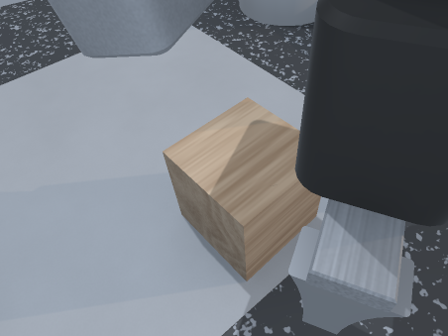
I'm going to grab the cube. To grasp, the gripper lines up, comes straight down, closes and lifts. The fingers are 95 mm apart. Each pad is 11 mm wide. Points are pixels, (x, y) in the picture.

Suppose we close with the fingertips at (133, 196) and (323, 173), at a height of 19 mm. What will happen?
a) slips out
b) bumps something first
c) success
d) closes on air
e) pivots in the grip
c
